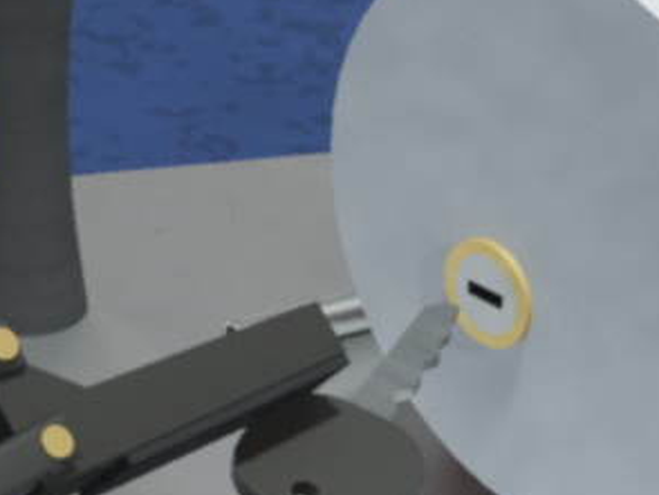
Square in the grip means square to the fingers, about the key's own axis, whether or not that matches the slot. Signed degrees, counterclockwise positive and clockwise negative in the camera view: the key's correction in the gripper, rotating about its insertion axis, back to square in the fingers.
-30°

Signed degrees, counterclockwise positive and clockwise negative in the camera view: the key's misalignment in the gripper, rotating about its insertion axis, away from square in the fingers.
30°

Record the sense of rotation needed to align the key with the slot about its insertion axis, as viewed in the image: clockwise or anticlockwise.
anticlockwise

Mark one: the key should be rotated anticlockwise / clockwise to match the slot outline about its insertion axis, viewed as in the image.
anticlockwise

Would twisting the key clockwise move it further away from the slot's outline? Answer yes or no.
Yes

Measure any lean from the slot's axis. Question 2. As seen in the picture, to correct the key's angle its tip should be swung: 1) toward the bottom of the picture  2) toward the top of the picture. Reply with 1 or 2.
1

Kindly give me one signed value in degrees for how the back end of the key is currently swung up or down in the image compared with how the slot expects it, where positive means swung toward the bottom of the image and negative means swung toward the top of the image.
+18°

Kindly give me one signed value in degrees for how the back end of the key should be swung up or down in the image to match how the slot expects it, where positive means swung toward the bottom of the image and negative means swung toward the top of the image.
-18°

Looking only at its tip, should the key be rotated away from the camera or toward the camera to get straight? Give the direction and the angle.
Toward the camera, 11°

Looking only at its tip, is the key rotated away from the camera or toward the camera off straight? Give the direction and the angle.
Away from the camera, 11°

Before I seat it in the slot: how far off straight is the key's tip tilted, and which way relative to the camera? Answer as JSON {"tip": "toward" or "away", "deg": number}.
{"tip": "away", "deg": 11}
